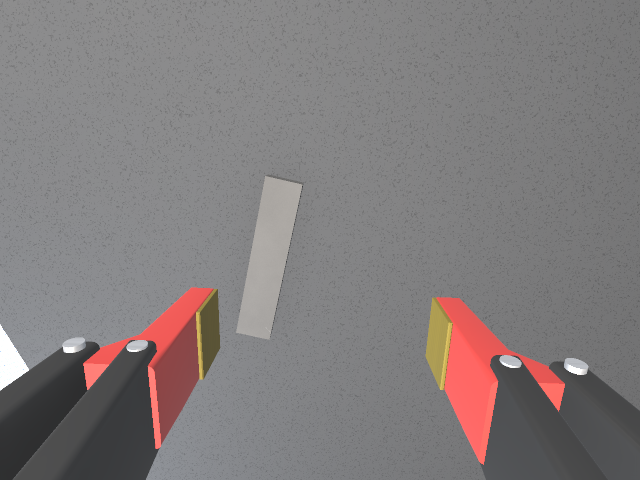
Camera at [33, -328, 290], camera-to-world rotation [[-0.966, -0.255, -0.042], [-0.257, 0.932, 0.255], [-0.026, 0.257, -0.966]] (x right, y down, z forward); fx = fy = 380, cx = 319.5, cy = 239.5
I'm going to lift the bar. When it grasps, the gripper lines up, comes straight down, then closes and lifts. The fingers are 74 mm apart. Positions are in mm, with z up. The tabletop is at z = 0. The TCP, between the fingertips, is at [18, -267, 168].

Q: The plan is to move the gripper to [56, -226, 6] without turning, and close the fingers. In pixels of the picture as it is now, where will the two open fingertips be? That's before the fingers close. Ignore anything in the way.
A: [220, 259] and [314, 262]

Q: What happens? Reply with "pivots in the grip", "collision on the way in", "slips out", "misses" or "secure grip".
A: secure grip
